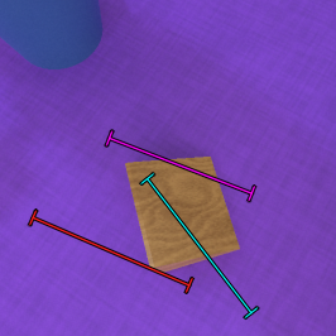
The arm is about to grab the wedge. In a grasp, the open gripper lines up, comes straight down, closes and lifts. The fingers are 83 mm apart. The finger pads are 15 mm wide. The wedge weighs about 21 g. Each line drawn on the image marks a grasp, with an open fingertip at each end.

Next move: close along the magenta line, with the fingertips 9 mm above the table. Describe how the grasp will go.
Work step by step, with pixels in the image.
Open fingertips: (109, 138) and (251, 193)
Way in: clear.
The fingers overlap it by 12 mm from their tips.
They meet a corner or a slope.
That's too steep for friction to hold.
Answer: It slips out of the fingers as they lift.
